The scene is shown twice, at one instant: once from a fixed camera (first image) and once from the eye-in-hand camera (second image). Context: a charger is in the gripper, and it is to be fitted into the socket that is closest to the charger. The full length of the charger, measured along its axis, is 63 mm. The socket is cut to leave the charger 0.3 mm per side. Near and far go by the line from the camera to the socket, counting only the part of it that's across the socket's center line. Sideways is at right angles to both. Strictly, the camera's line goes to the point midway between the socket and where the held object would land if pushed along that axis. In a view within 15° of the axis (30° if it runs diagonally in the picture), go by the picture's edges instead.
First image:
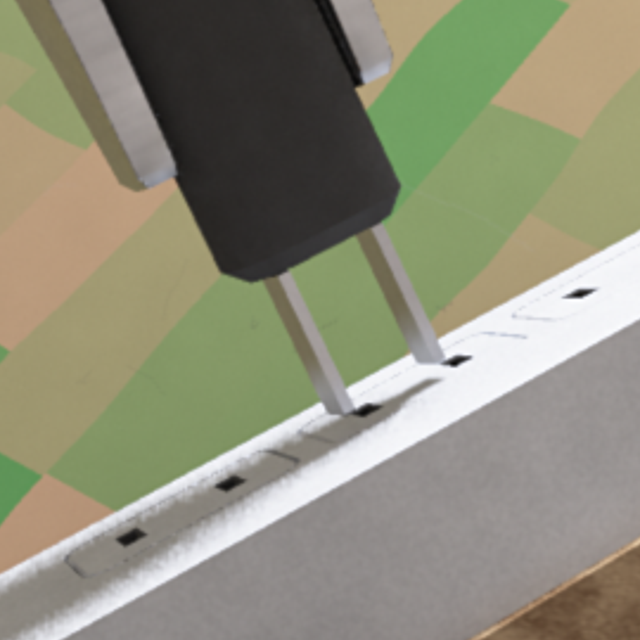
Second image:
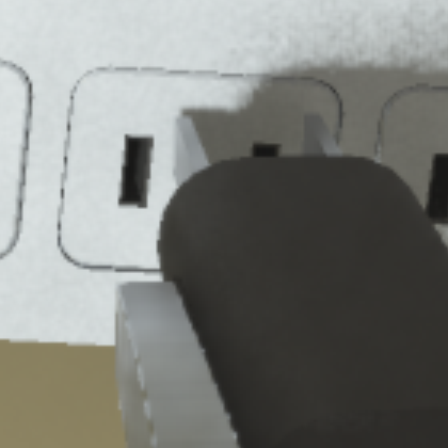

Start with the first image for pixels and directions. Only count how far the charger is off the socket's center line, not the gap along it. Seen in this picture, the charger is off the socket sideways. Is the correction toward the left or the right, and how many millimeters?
Toward the right, 2.6 mm
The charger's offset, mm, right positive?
-2.6 mm
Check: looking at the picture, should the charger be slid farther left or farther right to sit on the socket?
Farther right
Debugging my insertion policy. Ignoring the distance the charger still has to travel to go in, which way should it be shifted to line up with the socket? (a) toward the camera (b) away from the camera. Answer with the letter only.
b
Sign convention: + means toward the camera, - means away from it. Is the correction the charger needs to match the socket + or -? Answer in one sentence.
The correction is -.
